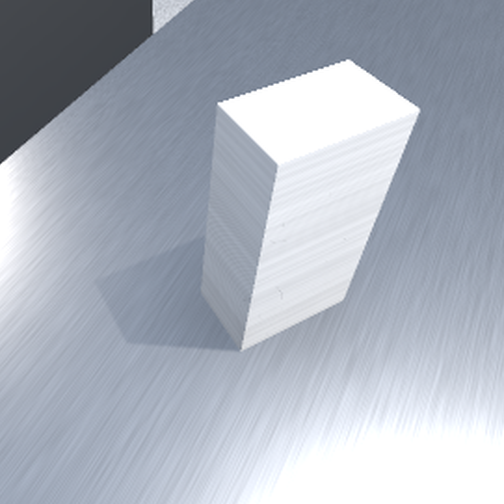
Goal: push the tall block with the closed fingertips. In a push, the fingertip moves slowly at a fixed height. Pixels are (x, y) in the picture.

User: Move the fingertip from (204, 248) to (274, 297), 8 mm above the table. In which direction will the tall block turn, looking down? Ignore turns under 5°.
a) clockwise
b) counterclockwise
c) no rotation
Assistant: b
